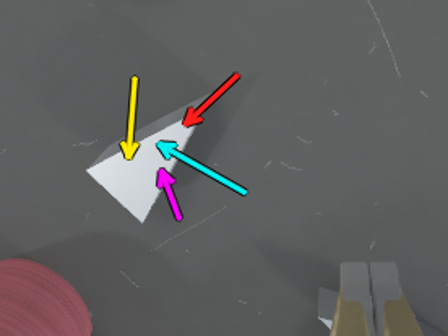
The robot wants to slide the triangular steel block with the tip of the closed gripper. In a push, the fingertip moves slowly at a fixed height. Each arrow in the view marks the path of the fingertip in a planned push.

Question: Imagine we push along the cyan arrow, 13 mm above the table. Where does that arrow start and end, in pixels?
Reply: From (244, 192) to (160, 144)

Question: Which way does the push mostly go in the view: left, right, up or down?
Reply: left

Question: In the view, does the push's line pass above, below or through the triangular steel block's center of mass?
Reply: Above it

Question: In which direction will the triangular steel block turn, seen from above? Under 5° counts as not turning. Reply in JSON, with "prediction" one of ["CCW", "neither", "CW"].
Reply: {"prediction": "CCW"}
